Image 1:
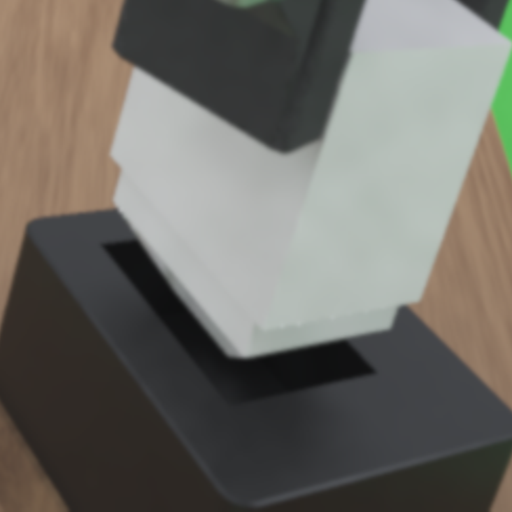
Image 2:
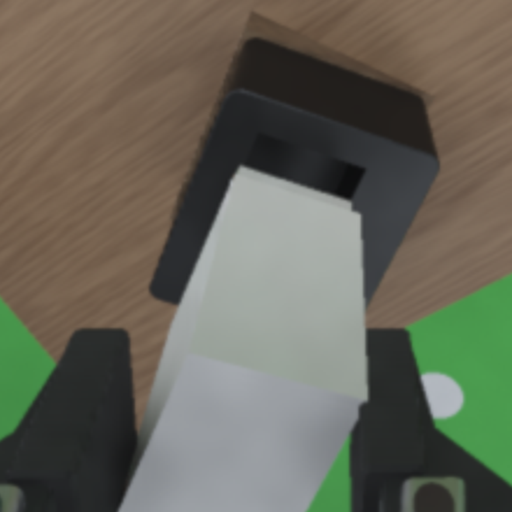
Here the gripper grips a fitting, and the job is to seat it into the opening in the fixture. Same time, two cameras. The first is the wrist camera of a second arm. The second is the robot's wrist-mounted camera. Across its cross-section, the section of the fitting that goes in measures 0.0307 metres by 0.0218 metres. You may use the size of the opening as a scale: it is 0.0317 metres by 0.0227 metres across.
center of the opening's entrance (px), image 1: (235, 307)
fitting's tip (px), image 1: (230, 317)
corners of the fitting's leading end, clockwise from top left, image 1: (176, 291), (232, 282), (286, 343), (228, 355)
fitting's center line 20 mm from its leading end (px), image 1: (273, 181)
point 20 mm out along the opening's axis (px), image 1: (277, 172)
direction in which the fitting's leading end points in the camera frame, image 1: [-0.26, 0.91, 0.33]
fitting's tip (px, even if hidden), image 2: (271, 218)
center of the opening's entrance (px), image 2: (284, 213)
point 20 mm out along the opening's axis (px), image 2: (274, 292)
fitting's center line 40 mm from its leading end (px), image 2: (241, 411)
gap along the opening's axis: 0 mm
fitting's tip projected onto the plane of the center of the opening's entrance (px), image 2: (271, 218)
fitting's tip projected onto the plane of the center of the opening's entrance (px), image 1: (230, 318)
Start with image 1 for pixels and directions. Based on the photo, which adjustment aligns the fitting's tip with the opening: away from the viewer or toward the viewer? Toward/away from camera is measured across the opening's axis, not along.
away
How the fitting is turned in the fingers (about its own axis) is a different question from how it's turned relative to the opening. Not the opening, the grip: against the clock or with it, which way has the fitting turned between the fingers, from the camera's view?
with
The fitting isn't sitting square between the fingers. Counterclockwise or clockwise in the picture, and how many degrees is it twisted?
Clockwise, 20°
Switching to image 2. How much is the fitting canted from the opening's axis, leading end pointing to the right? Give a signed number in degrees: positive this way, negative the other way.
0
